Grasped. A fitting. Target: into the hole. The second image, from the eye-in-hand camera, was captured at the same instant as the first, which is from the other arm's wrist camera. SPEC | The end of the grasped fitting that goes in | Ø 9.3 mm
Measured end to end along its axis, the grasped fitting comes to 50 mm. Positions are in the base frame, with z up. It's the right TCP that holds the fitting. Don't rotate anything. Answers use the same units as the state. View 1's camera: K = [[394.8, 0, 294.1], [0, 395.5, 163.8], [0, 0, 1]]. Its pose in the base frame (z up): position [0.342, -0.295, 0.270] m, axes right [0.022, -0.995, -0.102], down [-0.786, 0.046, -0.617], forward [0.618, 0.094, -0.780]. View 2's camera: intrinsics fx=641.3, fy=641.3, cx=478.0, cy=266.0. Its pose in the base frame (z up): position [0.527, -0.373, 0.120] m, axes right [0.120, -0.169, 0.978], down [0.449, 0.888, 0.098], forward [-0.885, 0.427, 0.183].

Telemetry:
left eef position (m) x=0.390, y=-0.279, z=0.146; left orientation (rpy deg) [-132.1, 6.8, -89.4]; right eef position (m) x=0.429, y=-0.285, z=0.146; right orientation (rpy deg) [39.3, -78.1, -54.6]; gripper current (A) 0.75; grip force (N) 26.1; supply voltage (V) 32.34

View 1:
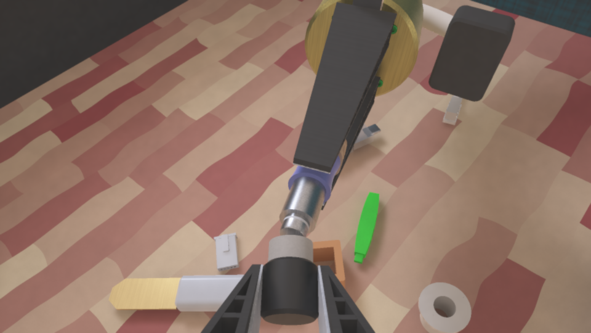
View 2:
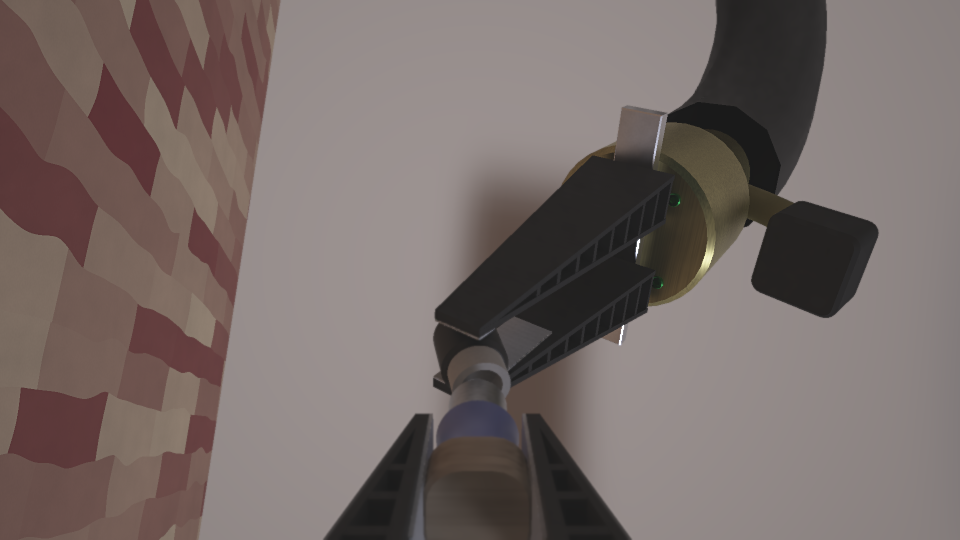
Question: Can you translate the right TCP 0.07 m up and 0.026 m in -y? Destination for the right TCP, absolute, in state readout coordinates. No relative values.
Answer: x=0.429, y=-0.311, z=0.216

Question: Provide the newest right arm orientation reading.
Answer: [39.3, -78.1, -54.6]

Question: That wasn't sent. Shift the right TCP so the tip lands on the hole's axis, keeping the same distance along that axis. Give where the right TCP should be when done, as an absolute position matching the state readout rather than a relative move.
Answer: x=0.429, y=-0.285, z=0.148
